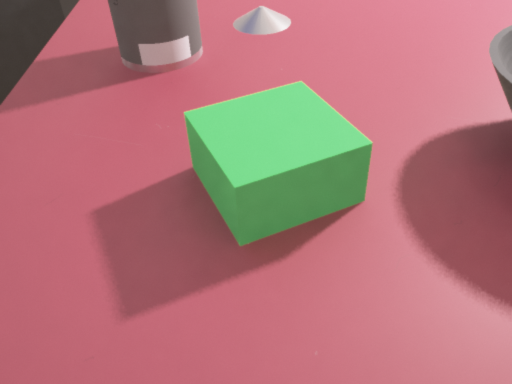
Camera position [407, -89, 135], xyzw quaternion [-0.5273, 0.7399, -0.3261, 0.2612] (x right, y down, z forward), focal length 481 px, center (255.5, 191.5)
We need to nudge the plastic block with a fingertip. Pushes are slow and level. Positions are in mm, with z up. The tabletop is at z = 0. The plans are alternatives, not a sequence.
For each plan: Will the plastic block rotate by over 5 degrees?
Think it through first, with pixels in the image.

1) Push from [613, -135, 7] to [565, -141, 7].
Center of mass: [273, 156]
Path: [228, 114] to [270, 165]
The line of the push goes through the center of mass.
That leaves almost no lever to turn it.
Answer: No

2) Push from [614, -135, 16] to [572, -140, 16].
Center of mass: [273, 156]
Path: [225, 97] to [261, 139]
The line of the push goes through the center of mass.
That leaves almost no lever to turn it.
Answer: No

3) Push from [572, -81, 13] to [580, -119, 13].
Center of mass: [273, 156]
Path: [125, 177] to [211, 146]
Looking along the push, its line passes 23 mm left of the center of mass.
Pushing on the left turns it clockwise.
Answer: Yes

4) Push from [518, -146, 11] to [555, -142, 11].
Center of mass: [273, 156]
Path: [327, 228] to [280, 171]
The line of the push goes through the center of mass.
That leaves almost no lever to turn it.
Answer: No

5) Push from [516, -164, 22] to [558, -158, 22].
Center of mass: [273, 156]
Path: [376, 199] to [314, 137]
Looking along the push, its line passes 17 mm right of the center of mass.
Pushing on the right turns it counterclockwise.
Answer: Yes
